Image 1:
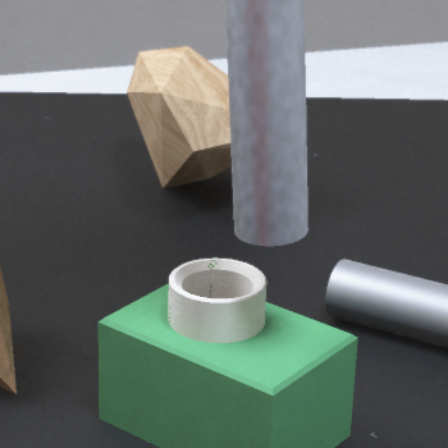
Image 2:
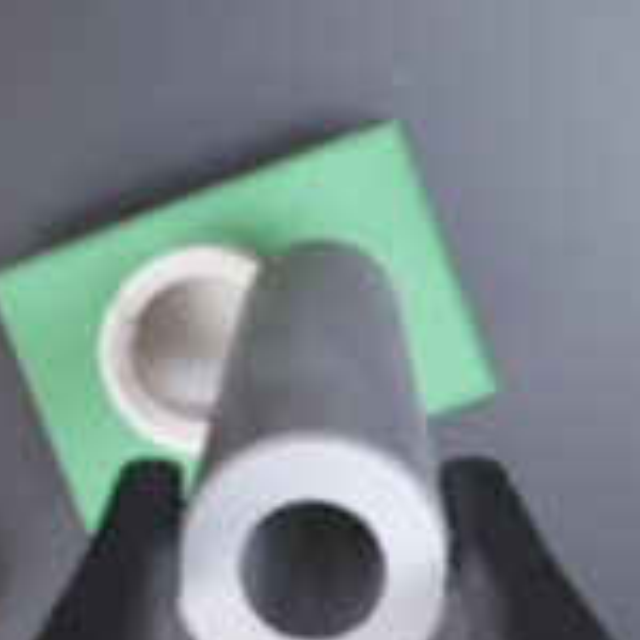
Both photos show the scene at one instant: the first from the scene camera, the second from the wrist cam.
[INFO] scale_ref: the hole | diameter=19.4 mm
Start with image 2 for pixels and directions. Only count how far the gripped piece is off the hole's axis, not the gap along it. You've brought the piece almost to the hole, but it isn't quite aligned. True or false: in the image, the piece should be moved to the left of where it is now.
True

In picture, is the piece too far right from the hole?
Yes

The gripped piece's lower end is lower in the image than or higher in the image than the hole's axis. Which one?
higher

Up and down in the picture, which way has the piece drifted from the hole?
Up

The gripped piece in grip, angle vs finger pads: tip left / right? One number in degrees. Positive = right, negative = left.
+2

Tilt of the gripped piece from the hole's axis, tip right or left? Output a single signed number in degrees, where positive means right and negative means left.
+1

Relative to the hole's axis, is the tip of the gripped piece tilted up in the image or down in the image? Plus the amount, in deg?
up, 4°
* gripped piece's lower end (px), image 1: (271, 229)
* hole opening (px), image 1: (217, 278)
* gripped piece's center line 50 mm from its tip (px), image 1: (266, 43)
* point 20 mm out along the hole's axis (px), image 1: (219, 211)
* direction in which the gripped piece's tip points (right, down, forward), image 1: [0.06, 0.90, 0.43]
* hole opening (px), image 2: (203, 351)
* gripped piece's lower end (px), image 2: (320, 317)
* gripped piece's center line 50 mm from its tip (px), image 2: (317, 422)
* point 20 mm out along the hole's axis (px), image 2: (195, 375)
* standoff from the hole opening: 19.1 mm
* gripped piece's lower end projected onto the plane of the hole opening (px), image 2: (317, 299)
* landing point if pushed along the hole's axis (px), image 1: (268, 295)
